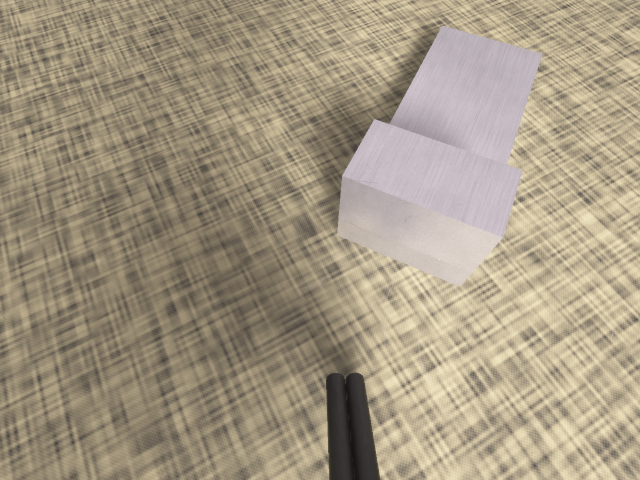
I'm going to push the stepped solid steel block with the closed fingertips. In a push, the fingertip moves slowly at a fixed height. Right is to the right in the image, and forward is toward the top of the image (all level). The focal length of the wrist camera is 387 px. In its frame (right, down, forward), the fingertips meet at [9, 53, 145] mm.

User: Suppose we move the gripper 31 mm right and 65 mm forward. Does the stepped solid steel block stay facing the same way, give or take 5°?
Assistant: Yes.

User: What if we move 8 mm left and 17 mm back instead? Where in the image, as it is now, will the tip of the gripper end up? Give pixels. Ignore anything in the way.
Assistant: [324, 431]
